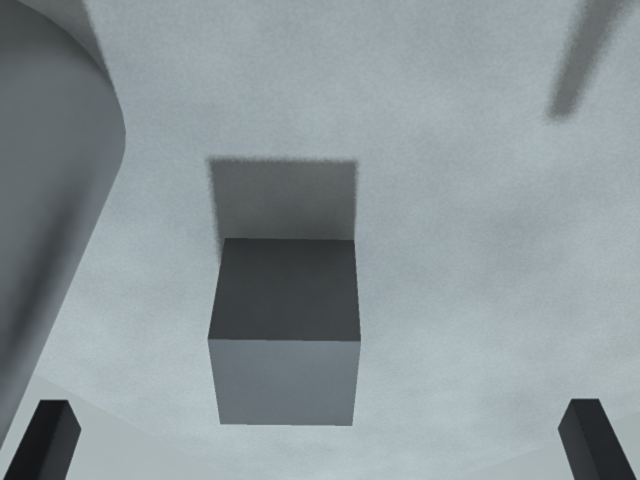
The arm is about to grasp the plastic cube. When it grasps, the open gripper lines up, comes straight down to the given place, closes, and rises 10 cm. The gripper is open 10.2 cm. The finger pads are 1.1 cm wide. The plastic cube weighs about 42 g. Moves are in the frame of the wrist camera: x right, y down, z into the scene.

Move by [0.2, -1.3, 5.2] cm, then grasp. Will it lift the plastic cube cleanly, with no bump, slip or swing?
Yes.

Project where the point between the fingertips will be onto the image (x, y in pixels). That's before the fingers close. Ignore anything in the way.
[328, 320]

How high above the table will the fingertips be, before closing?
0.9 cm
